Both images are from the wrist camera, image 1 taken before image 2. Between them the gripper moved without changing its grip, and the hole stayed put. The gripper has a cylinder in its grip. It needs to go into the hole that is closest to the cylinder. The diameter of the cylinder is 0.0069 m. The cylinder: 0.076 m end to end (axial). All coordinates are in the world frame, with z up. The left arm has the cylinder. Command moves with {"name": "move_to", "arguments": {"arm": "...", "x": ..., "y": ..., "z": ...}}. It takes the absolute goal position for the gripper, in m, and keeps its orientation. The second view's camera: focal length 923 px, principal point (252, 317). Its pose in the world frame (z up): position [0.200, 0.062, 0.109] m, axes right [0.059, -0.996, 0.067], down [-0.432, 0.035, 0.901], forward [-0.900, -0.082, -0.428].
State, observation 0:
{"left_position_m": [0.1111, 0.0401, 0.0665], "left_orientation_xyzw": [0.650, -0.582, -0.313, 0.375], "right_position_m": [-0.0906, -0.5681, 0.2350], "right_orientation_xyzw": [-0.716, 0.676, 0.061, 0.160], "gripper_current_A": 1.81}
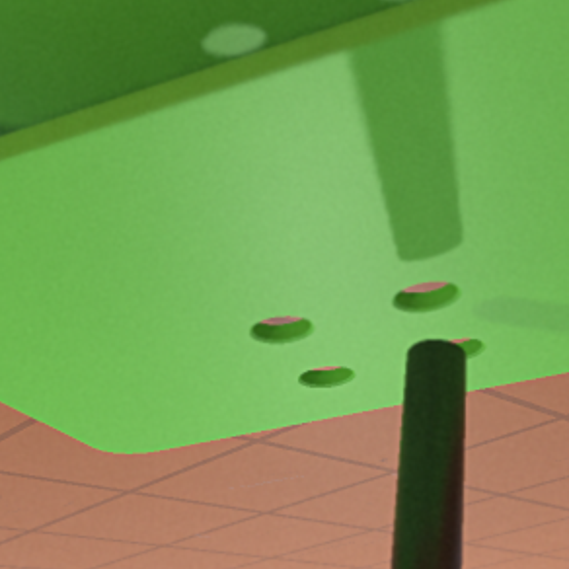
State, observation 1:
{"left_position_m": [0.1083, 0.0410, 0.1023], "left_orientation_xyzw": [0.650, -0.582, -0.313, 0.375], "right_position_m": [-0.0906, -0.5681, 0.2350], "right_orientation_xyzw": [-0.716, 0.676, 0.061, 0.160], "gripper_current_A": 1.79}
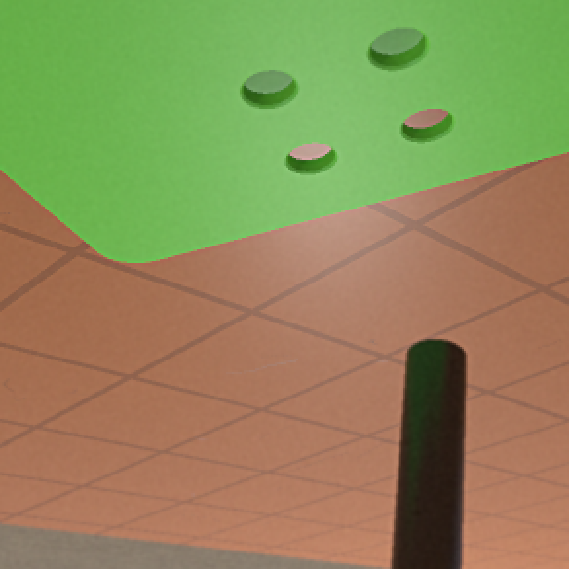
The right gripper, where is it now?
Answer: [-0.0906, -0.5681, 0.2350]

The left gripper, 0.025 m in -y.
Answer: {"name": "move_to", "arguments": {"arm": "left", "x": 0.1083, "y": 0.0160, "z": 0.1023}}

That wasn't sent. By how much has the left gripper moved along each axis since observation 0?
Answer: [-0.0028, 0.0009, 0.0358]
